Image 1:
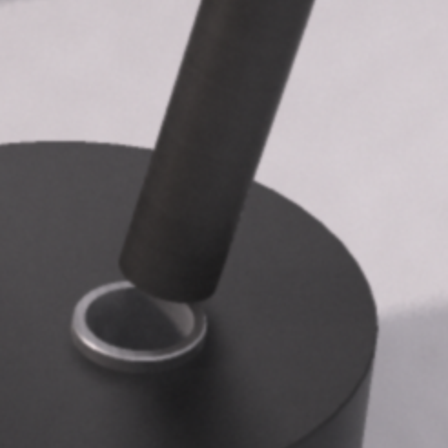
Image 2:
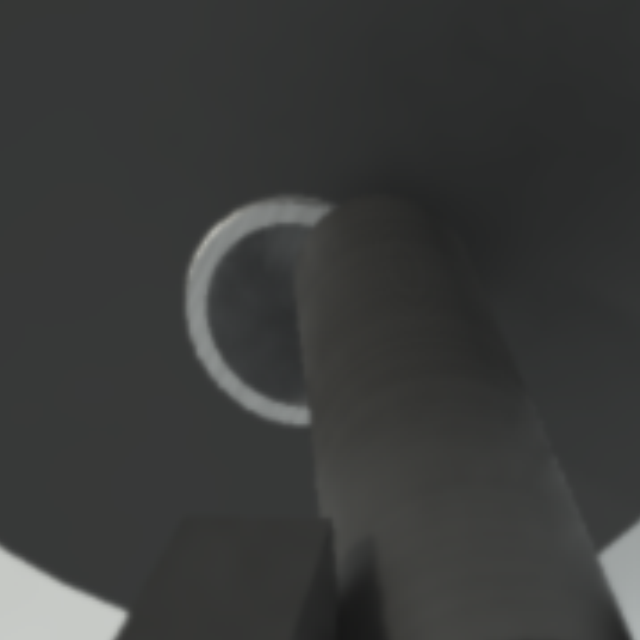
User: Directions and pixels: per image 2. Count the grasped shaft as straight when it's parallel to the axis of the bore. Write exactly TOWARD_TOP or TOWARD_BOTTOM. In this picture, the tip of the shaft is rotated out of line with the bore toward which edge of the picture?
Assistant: TOWARD_TOP
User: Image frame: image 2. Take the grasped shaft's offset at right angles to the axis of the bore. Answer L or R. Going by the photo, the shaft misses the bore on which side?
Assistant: R
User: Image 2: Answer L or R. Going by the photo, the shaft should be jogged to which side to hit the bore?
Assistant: L
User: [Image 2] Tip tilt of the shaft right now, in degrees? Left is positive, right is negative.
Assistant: +10°
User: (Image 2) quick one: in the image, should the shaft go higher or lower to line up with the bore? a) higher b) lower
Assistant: b
